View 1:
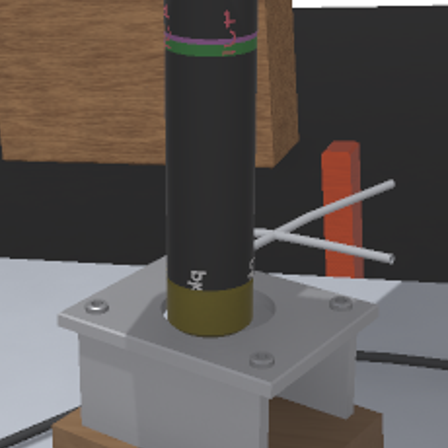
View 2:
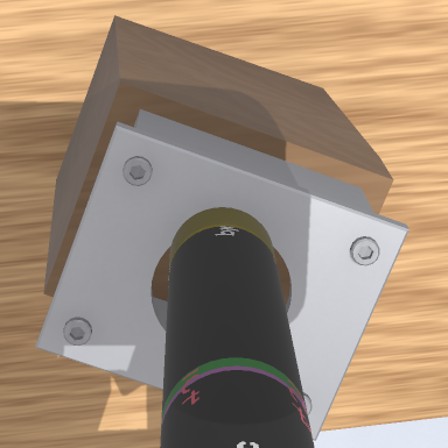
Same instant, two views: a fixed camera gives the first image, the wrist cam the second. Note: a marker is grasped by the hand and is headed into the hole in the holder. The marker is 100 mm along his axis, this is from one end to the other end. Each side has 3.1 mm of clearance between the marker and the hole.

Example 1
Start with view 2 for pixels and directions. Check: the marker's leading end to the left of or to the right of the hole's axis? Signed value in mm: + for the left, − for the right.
-0.5
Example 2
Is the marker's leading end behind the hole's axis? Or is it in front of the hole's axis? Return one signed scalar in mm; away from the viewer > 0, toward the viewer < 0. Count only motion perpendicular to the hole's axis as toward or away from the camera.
-6.5
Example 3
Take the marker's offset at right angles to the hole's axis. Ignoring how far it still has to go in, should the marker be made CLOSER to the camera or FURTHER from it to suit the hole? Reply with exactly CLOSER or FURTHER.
FURTHER
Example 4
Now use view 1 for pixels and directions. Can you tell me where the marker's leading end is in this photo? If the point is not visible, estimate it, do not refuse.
(210, 320)
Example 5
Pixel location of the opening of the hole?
(218, 307)
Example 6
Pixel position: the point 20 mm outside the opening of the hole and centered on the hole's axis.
(218, 211)
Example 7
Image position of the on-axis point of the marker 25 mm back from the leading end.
(210, 198)
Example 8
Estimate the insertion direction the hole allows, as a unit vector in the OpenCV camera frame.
[0.00, 0.94, 0.35]
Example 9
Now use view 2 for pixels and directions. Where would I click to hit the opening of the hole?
(221, 292)
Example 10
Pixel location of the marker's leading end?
(221, 254)
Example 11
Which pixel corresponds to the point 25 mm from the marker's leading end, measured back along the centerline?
(226, 319)
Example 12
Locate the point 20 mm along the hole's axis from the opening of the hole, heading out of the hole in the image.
(225, 346)
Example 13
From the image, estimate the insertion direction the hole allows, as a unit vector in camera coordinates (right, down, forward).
[-0.01, -0.25, 0.97]
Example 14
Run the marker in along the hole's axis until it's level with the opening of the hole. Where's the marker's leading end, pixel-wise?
(221, 254)
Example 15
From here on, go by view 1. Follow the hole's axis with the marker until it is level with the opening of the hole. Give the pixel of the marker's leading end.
(210, 321)
